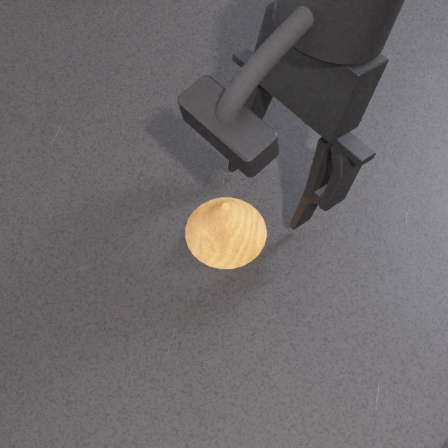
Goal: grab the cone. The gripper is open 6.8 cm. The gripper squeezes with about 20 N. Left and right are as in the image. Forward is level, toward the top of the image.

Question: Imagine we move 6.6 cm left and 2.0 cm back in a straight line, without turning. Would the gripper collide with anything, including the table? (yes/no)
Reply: yes
